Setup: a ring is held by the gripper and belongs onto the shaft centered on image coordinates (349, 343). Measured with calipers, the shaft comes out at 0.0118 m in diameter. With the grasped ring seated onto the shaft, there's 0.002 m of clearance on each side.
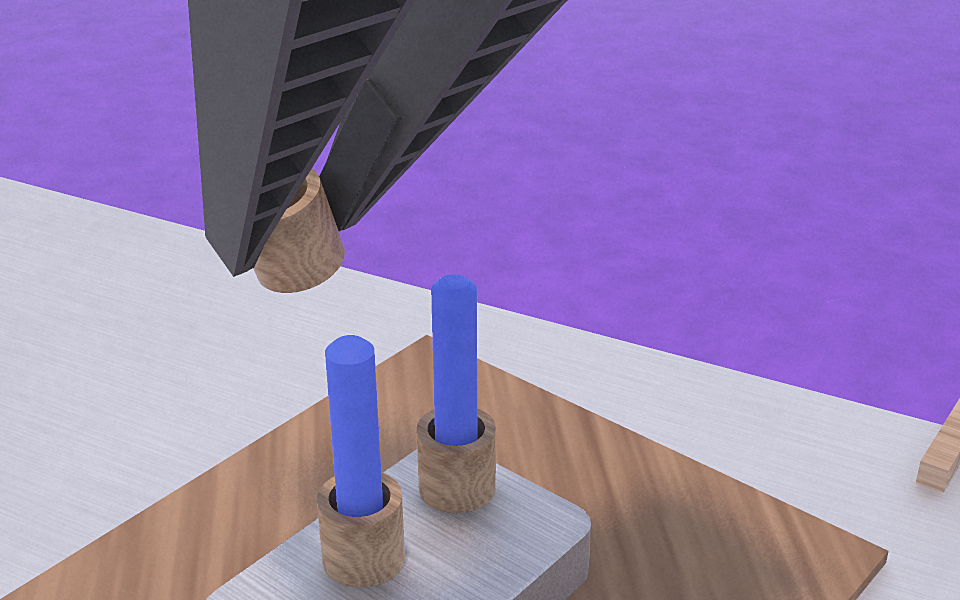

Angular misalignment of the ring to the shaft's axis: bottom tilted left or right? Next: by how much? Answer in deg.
Right, 13°
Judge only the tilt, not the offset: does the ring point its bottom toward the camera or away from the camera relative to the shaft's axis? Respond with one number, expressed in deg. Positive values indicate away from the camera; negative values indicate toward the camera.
9
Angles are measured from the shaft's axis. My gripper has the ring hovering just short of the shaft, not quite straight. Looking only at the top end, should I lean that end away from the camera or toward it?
Away from the camera.
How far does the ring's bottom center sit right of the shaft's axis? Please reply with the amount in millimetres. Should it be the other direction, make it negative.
-10
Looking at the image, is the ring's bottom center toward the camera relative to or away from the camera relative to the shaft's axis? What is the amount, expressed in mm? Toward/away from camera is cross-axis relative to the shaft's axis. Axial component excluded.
Away, 13 mm
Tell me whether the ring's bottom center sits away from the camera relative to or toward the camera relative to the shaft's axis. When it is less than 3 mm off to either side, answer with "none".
Away
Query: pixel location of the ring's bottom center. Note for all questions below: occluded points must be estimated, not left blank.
(301, 262)
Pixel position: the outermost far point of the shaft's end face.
(348, 335)
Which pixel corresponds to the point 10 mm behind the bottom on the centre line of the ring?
(288, 230)
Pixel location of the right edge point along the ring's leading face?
(345, 251)
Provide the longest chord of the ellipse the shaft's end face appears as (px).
33 px
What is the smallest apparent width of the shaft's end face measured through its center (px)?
18 px
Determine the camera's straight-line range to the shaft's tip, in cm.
30.5 cm
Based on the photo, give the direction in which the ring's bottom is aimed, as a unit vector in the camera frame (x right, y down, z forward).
[0.20, 0.73, 0.66]
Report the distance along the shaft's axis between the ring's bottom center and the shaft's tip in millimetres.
15 mm
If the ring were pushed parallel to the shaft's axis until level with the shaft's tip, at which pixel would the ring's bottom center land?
(305, 317)
